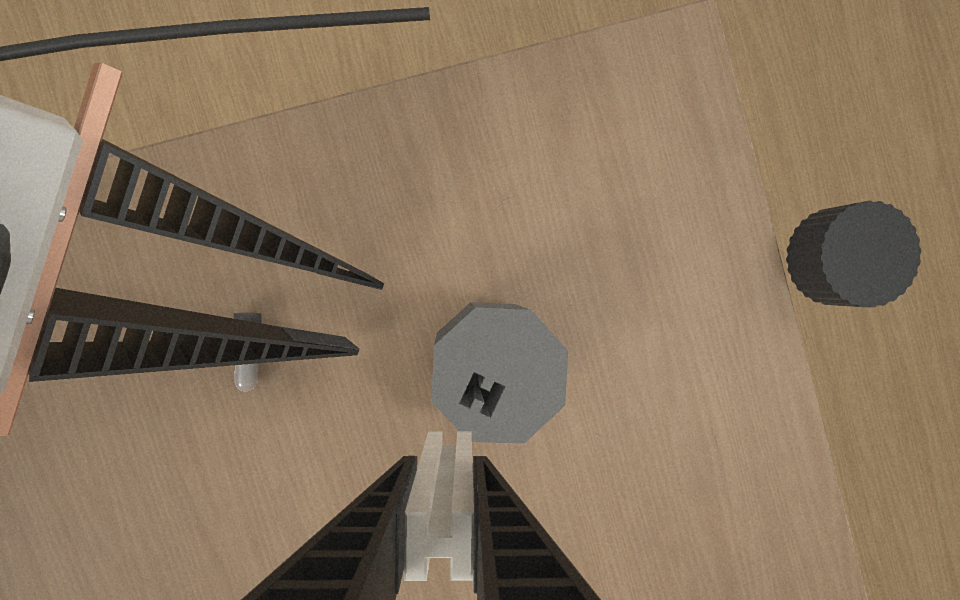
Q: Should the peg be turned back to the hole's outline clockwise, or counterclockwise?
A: clockwise
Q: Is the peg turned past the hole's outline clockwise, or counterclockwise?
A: counterclockwise
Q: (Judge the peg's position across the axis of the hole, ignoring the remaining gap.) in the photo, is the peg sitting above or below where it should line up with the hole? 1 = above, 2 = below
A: 2
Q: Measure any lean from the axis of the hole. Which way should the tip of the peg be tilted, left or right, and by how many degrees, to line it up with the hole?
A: Left, 2 degrees
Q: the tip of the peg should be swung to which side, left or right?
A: left
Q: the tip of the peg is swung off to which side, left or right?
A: right
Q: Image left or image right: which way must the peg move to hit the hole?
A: Image right
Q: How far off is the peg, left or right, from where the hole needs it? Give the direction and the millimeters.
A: 14.7 mm left
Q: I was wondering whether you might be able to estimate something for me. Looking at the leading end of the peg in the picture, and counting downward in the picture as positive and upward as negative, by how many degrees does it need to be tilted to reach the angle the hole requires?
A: -2°
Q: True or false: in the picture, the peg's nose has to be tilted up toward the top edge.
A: True
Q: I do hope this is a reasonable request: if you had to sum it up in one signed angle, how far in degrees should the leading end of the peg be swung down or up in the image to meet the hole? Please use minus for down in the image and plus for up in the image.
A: +2°
